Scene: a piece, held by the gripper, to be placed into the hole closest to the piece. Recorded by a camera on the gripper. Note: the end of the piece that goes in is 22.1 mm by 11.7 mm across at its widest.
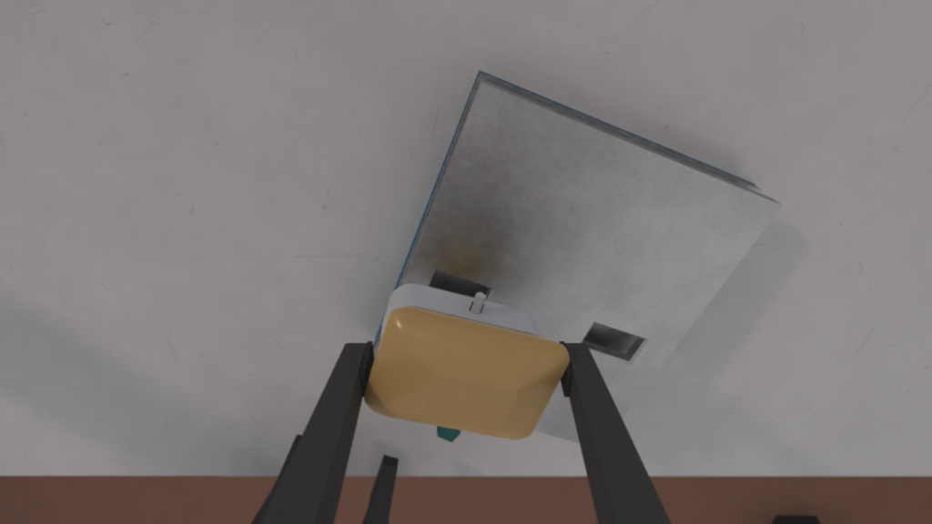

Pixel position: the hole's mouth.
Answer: (458, 293)

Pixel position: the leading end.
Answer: (457, 305)

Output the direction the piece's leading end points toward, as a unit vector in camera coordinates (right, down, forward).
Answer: [-0.08, -0.46, 0.88]

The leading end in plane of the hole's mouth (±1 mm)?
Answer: No

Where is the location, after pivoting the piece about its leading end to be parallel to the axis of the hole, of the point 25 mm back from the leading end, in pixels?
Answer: (456, 349)

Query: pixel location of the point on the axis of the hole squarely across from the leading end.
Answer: (457, 305)

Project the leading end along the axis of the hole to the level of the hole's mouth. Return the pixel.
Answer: (458, 293)

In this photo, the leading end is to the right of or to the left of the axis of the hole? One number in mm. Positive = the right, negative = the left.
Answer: 0.0

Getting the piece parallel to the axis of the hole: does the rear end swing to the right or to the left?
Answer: Left

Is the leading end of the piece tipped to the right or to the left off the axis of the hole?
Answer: Left

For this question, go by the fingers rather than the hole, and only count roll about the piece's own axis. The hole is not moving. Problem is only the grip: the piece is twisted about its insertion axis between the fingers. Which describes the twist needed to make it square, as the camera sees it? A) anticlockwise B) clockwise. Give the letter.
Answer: A

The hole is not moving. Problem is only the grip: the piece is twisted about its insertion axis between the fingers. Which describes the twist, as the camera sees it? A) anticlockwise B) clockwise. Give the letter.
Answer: B

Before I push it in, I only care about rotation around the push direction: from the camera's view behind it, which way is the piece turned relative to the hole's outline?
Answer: Counterclockwise

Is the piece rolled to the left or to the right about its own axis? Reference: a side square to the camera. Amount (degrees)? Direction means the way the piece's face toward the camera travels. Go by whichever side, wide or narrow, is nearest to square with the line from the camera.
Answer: Right, 24°

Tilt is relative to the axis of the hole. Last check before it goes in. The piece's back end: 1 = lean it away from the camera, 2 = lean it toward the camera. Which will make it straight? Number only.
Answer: 1

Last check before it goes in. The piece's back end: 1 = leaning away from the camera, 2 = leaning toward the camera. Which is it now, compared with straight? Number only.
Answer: 2
